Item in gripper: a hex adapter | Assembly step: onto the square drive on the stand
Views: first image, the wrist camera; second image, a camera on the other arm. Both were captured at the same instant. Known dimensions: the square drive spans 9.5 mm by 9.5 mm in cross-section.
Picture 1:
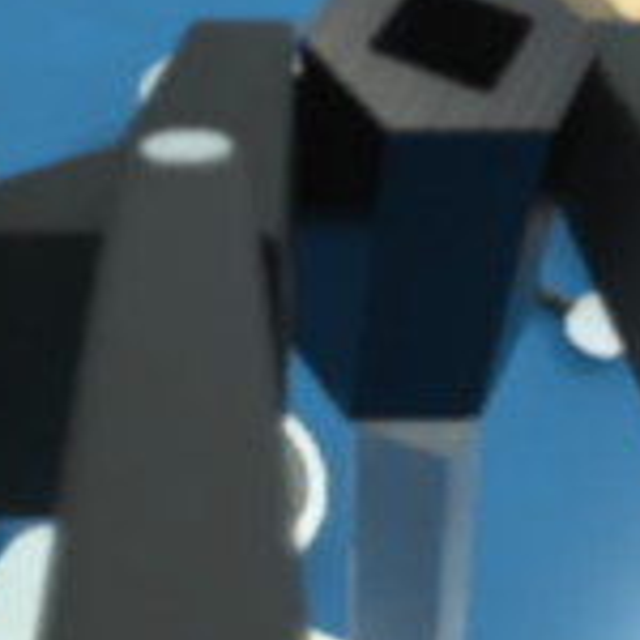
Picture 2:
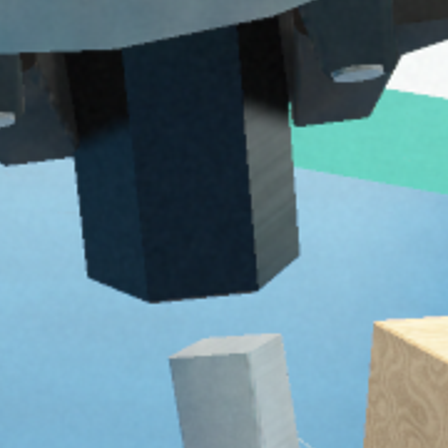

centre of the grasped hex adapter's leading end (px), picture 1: [401, 329]
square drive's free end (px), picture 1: [419, 407]
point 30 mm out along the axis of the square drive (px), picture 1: [432, 134]
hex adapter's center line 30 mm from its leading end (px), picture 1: [443, 83]
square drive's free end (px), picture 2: [225, 345]
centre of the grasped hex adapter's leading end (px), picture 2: [195, 268]
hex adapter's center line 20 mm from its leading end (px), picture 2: [178, 88]
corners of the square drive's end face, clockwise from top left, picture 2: [165, 358], [203, 338], [283, 332], [248, 352]
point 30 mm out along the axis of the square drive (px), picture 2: [180, 68]
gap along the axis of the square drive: 0.009 m
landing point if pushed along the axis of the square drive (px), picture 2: [208, 346]
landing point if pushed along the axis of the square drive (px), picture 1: [398, 401]
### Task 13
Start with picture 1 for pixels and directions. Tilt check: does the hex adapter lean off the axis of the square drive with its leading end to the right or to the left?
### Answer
left
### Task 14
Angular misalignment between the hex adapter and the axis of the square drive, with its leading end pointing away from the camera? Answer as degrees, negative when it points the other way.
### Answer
10.7
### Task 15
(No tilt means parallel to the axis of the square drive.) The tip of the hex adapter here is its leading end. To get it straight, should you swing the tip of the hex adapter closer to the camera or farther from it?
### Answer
closer
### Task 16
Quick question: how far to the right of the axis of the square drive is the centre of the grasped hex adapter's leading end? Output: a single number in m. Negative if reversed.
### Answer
-0.002
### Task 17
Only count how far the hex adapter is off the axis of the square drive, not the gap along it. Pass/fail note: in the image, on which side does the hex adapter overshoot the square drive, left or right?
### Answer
Left
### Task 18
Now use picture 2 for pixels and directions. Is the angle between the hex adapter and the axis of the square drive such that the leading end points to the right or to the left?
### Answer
left
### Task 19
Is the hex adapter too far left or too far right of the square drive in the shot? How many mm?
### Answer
Left, 2 mm
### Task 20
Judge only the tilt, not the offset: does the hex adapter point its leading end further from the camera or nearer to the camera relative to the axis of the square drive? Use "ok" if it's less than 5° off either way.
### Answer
further
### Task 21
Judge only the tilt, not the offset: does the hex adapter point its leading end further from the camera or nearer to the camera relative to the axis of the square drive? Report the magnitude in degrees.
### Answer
further, 11.2°
